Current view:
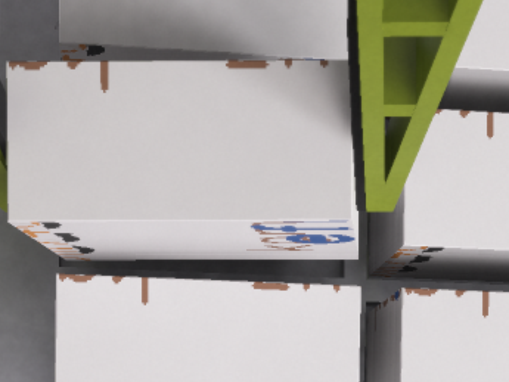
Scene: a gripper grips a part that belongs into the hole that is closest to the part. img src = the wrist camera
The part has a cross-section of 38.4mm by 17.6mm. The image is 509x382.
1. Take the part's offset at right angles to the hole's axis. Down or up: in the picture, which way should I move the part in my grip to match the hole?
up

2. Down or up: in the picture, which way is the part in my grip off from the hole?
down

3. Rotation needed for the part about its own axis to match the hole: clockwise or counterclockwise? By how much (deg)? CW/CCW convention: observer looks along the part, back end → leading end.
1 deg clockwise

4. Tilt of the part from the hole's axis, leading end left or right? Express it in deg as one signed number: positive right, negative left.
+9

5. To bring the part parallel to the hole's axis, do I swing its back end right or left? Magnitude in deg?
9 deg right

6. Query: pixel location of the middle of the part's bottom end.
[212, 192]

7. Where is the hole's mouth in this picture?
[204, 202]

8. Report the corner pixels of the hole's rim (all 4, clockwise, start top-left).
[60, 124], [347, 140], [344, 278], [58, 266]

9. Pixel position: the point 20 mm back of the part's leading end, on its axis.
[191, 160]

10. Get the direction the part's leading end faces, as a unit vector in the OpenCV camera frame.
[0.03, -0.06, 1.00]

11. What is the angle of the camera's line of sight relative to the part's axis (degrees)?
12

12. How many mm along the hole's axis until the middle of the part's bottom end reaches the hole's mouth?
Unclear from nearly end-on: about 9 to 32 mm. A look from the side would settle it.

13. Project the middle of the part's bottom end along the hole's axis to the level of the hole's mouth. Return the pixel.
[206, 215]
